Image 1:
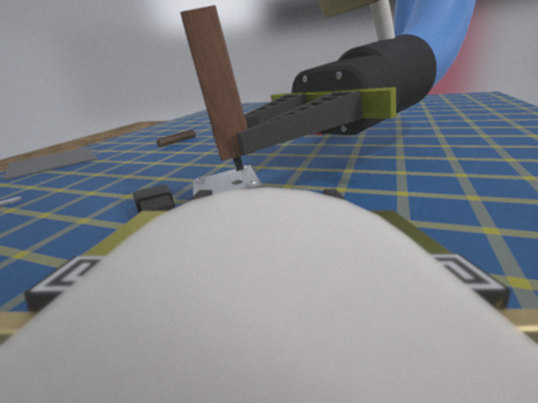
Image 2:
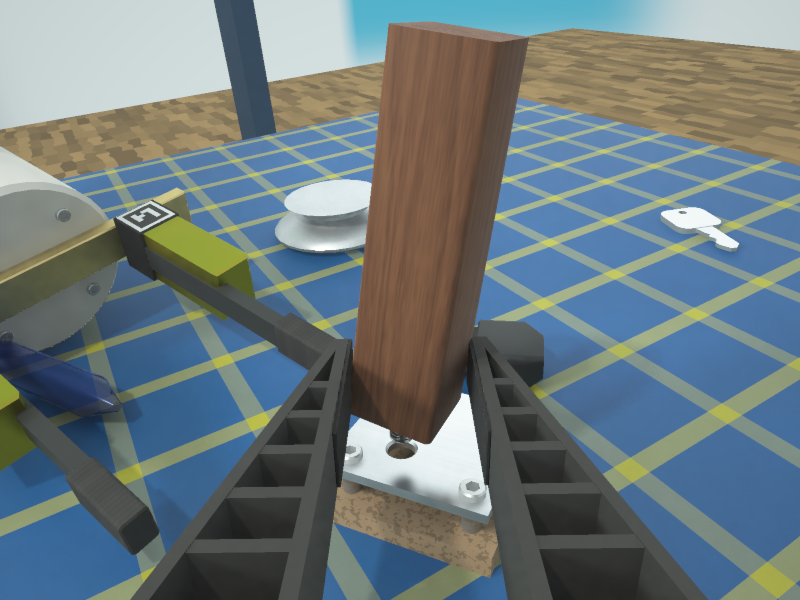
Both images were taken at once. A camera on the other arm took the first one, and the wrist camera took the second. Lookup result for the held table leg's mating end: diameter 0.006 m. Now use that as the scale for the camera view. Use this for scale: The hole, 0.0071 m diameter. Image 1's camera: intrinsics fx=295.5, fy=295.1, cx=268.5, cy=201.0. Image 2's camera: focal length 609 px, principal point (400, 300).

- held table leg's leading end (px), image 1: (240, 170)
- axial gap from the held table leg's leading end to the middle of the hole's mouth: 7.0 mm
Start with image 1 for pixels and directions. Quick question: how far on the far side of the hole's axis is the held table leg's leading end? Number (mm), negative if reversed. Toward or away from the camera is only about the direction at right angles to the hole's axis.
1.9
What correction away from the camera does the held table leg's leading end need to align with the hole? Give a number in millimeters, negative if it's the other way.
-1.9
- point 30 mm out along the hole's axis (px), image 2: (398, 346)
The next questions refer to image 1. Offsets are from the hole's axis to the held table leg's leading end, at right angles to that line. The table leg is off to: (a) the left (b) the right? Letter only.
b
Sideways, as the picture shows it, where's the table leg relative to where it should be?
Too far right
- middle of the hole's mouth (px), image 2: (401, 448)
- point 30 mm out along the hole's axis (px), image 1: (226, 138)
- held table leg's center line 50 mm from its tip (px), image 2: (428, 251)
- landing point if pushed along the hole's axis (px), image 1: (242, 179)
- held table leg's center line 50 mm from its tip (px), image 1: (219, 91)
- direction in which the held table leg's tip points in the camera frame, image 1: [0.23, 0.93, 0.30]
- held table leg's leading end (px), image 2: (400, 436)
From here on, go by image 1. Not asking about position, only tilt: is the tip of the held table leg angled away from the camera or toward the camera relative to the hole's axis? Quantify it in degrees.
toward, 9 deg
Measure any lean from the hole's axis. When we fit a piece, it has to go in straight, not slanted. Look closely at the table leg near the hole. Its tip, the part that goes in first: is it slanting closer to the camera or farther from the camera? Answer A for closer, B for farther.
A
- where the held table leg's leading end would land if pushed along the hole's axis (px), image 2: (401, 459)
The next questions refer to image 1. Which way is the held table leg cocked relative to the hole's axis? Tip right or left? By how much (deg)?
0 deg
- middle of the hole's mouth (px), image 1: (237, 181)
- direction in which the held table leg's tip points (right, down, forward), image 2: [-0.11, 0.87, 0.48]
